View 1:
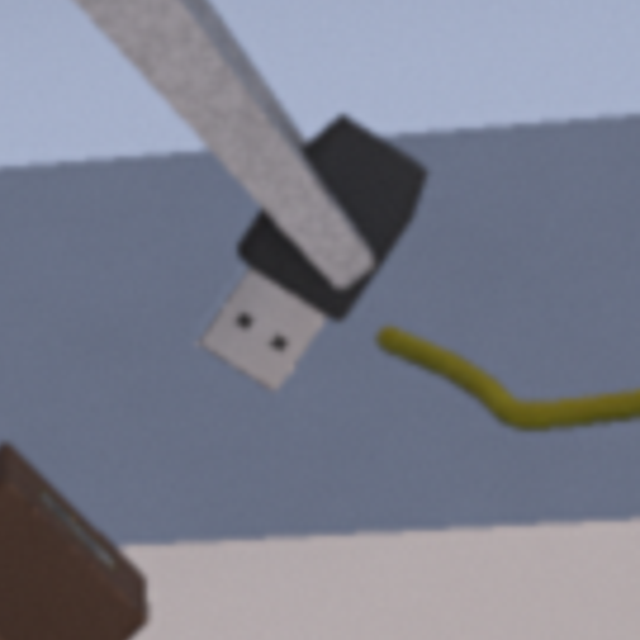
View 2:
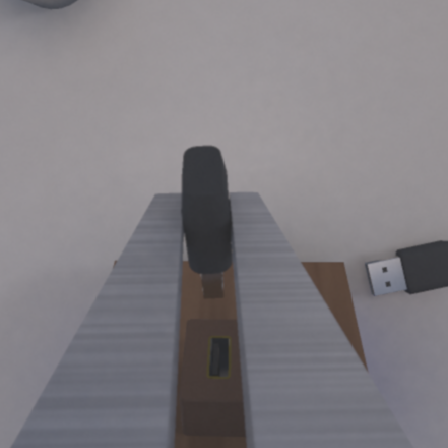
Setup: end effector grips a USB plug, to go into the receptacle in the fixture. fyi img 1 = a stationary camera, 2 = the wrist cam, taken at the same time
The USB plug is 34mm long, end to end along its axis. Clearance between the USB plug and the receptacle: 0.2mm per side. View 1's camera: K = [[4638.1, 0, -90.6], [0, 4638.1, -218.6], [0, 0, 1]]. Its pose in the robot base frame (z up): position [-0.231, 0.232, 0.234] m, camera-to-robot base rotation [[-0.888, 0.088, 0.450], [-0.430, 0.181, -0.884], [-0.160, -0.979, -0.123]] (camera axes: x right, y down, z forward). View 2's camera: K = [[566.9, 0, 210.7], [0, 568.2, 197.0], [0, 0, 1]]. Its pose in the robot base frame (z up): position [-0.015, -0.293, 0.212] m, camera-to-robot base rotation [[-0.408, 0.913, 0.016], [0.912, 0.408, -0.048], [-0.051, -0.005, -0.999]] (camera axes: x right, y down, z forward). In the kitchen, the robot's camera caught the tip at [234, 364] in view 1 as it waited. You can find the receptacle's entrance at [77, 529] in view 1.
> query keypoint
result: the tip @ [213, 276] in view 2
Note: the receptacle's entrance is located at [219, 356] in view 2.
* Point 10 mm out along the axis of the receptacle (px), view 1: [133, 475]
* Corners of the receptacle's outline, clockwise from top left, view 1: [43, 490], [111, 556], [111, 568], [43, 500]
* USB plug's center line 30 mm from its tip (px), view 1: [367, 169]
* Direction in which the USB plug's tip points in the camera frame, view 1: [-0.55, 0.83, 0.10]
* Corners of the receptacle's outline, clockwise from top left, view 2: [210, 337], [228, 337], [228, 376], [208, 376]
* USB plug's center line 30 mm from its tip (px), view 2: [204, 184]
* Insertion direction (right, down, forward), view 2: [0.03, 0.81, 0.58]
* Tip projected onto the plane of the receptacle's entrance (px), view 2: [216, 360]
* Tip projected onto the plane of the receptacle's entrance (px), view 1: [71, 521]
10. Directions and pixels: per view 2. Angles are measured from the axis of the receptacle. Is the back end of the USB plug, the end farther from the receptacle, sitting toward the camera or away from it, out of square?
Toward the camera
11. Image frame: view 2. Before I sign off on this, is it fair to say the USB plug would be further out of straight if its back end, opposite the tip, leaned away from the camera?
No
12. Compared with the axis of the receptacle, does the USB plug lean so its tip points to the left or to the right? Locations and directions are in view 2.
Right
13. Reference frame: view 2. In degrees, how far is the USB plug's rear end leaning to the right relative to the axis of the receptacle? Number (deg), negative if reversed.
-2.0
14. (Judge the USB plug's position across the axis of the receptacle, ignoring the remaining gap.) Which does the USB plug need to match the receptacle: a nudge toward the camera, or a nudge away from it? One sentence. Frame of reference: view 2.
It needs a nudge away from the camera.
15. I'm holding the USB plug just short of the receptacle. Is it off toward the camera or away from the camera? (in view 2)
It's off toward the camera.
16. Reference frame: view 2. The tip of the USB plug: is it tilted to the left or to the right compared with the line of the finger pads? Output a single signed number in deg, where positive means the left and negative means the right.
-3.2
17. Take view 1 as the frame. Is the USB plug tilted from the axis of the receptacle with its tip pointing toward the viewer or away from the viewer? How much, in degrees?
Away, 1.2°
